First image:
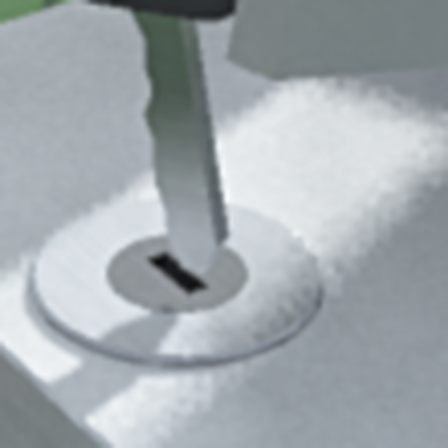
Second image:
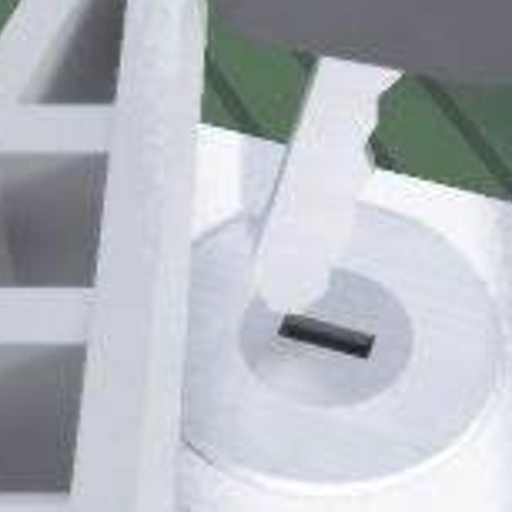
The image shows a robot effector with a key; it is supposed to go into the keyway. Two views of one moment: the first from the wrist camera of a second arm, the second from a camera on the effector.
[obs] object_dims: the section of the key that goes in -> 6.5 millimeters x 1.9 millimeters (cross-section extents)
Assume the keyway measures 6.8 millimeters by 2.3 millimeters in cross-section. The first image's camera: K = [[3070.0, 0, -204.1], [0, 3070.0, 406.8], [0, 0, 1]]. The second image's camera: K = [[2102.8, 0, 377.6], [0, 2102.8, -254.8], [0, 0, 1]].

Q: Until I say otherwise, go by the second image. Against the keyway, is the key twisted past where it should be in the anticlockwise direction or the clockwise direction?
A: anticlockwise
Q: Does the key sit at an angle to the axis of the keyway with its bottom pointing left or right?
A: Left
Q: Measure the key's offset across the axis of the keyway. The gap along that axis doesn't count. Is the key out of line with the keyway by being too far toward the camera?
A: No
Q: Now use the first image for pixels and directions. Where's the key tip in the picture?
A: [199, 266]
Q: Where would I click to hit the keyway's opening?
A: [177, 273]
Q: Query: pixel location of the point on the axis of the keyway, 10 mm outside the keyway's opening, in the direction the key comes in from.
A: [179, 177]
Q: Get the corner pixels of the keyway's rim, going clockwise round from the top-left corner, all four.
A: [144, 259], [166, 251], [209, 287], [188, 295]
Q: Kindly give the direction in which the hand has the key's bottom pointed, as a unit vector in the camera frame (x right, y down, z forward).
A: [0.21, 0.86, 0.46]
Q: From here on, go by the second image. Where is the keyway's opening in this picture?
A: [326, 335]
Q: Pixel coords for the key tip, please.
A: [284, 301]
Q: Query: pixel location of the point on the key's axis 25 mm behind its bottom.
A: [375, 45]
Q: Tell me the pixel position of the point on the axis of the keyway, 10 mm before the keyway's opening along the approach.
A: [332, 238]
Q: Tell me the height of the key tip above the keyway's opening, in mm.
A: 2.5 mm
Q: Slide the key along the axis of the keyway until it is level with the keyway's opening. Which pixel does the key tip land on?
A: [283, 325]
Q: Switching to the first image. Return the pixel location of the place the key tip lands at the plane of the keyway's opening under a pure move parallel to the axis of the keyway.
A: [198, 290]
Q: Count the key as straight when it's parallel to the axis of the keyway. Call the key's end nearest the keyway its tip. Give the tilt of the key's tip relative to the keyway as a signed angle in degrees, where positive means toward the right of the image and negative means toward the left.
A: +10°
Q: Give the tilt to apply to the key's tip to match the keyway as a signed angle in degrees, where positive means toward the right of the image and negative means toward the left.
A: -10°
